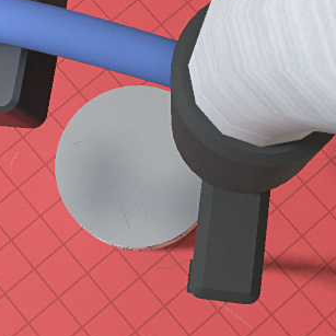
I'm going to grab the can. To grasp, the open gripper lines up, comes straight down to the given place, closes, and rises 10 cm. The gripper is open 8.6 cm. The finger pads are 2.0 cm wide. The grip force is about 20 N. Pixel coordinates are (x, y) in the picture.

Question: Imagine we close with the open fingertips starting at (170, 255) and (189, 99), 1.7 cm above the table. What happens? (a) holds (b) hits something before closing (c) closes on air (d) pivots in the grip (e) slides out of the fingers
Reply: a
